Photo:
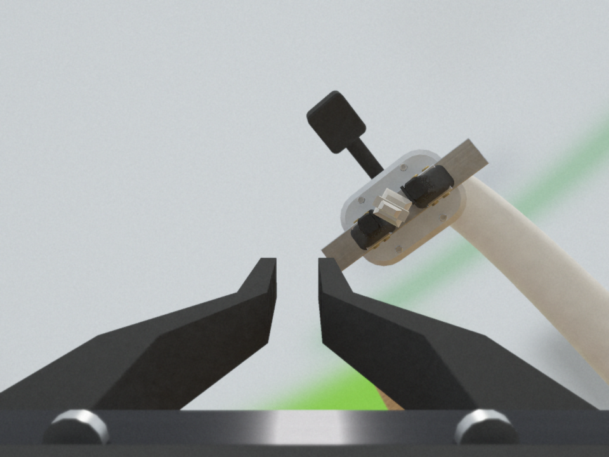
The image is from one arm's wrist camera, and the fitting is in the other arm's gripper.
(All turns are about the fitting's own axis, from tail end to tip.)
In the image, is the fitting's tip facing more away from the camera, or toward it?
toward
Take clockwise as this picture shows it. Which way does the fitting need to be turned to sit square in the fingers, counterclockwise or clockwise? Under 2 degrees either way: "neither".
clockwise
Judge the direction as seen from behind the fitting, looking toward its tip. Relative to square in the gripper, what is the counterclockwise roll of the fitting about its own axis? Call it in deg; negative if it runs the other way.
-24
